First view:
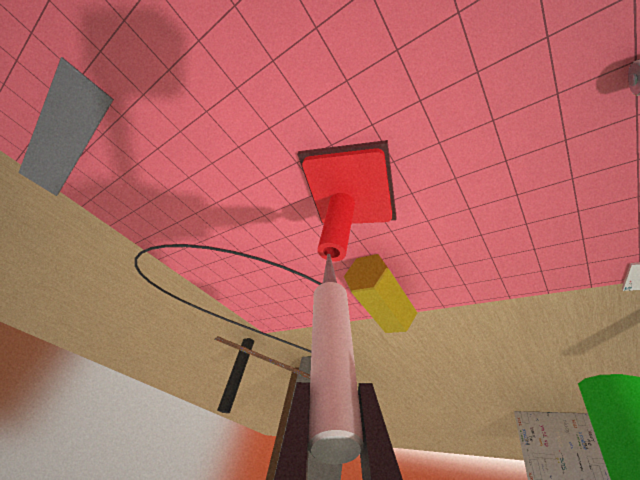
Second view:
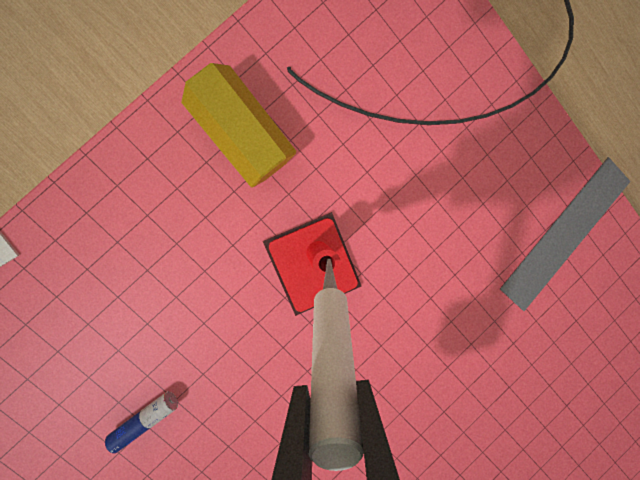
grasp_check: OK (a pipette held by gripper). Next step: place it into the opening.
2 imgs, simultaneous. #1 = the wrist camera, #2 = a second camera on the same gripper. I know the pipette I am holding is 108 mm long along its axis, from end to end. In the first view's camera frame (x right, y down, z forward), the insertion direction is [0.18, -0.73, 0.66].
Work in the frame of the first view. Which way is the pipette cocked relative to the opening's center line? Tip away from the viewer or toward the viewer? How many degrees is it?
22° away

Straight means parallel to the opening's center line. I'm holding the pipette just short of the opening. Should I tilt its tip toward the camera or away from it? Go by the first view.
Toward the camera.

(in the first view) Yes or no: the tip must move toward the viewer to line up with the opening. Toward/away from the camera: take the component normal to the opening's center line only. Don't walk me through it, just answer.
Yes

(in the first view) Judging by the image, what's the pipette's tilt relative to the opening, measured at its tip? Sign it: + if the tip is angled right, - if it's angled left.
-8°

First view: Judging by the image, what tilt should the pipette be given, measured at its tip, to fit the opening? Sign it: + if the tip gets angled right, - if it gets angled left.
8°
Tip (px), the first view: [328, 255]
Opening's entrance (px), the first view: [331, 252]
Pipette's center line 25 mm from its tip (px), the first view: [329, 279]
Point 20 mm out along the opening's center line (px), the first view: [325, 280]
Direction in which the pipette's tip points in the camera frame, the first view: [0.00, -0.45, 0.89]
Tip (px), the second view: [329, 260]
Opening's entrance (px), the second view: [326, 263]
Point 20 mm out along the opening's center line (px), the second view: [332, 270]
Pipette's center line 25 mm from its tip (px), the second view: [329, 285]
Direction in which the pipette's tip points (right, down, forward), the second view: [0.00, -0.45, 0.89]
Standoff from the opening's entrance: 1 mm
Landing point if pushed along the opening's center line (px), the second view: [328, 259]
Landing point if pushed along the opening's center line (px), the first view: [328, 254]
